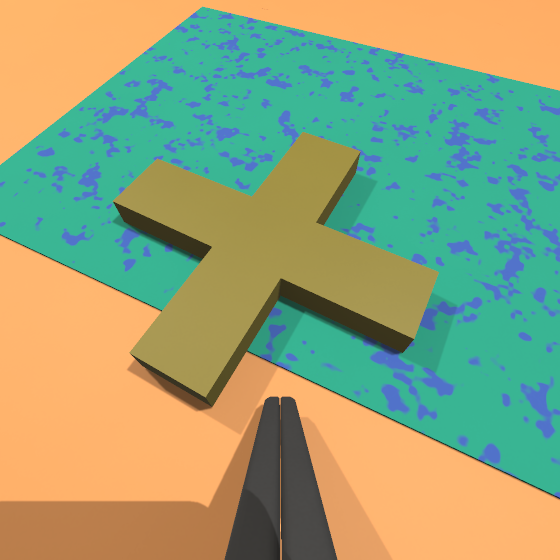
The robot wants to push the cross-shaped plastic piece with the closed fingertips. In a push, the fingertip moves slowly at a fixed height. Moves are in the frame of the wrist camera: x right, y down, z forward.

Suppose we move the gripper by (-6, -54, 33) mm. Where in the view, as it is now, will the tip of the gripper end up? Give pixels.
(265, 234)

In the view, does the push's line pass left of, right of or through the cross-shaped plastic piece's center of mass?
Through it

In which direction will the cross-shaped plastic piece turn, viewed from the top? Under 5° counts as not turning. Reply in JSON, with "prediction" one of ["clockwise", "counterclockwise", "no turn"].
{"prediction": "no turn"}

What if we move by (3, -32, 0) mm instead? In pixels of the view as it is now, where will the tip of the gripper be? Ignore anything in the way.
(291, 294)

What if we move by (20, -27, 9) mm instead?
(341, 311)

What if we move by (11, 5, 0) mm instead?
(316, 422)
